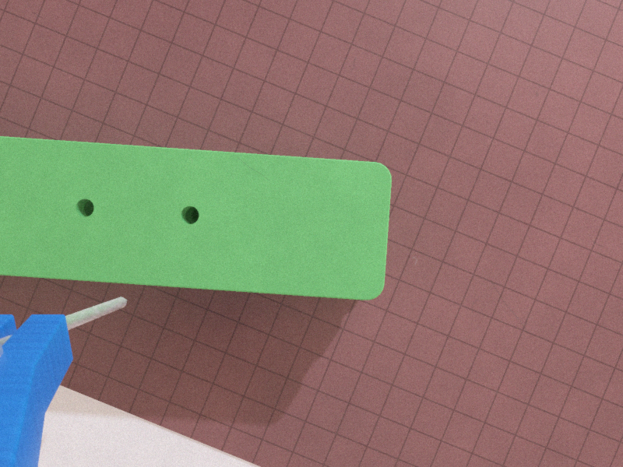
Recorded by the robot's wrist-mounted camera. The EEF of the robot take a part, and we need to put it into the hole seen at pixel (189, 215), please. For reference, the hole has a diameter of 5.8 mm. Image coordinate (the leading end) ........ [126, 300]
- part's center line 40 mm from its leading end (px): [70, 321]
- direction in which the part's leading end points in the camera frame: [0.00, -0.01, 1.00]
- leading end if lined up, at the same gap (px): [188, 214]
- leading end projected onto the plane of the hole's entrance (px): [128, 299]
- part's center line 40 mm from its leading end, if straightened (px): [70, 321]

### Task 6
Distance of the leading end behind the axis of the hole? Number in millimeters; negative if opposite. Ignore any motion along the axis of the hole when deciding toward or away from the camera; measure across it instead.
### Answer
+23.8

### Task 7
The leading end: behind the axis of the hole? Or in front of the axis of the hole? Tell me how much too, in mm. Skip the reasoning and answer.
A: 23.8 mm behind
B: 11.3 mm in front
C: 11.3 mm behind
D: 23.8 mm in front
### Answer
A
